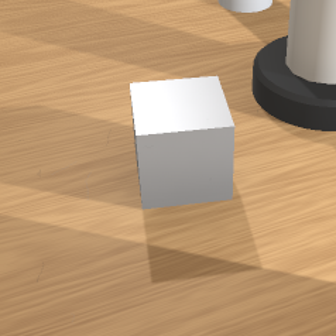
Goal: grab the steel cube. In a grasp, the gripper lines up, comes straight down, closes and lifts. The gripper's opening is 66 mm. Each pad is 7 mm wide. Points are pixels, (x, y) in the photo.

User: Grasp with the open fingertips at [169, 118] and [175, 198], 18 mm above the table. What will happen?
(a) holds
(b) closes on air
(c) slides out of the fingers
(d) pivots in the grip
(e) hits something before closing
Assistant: a
